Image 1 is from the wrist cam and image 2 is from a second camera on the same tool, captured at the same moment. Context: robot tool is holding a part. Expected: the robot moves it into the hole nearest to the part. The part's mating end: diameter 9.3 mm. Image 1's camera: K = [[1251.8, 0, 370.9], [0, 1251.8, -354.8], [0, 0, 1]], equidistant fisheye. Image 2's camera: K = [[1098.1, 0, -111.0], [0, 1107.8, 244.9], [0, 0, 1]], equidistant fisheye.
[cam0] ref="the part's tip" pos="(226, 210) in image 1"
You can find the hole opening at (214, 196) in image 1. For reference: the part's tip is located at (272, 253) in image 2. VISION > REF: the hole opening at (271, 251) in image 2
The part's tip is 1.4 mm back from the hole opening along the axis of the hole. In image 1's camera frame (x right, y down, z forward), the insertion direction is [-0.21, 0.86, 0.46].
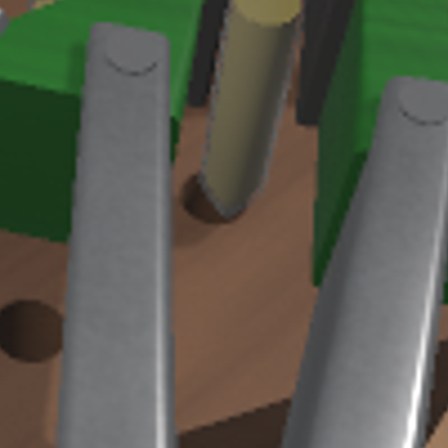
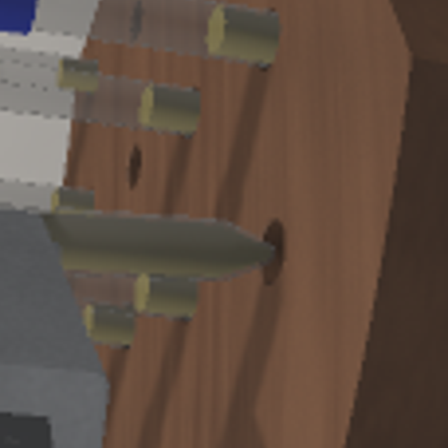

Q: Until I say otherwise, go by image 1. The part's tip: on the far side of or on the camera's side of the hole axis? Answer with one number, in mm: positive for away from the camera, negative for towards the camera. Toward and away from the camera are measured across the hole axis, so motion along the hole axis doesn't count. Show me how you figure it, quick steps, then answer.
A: Image 1: leading end at (226, 210), hole at (214, 196)
Image 2: leading end at (272, 253), hole at (271, 251)
Let g be the gap along the axis, d the offset away from image 1's camera, and s the offset to the right in image 1
s ≈ 2.2 mm
In image 1 it looks -1.6 mm out along the axis: 0.59 g + 0.81 d - 0.01 s = -1.6
In image 2 it looks -0.3 mm out along the axis: 0.91 g + 0.31 d - 0.28 s = -0.3
Solving: g = 1.3 mm, d = -2.9 mm
So: -2.9
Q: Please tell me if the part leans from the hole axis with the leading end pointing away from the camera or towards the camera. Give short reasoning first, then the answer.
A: If it were straight, the part would be seen about 36° from end-on
It's seen about 33° from end-on
Its back end leans 36 - 33 = 3° towards the camera, so its leading end points away from the camera
So: Away
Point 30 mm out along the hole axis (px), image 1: (244, 66)
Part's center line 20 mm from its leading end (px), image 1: (242, 132)
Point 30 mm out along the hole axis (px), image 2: (88, 229)
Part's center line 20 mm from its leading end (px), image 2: (150, 246)
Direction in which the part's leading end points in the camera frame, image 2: [0.99, 0.06, 0.10]
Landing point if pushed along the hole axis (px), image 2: (280, 254)
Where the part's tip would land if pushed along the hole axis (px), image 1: (225, 215)
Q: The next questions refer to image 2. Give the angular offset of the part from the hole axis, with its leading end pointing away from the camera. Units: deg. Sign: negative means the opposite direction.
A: +1
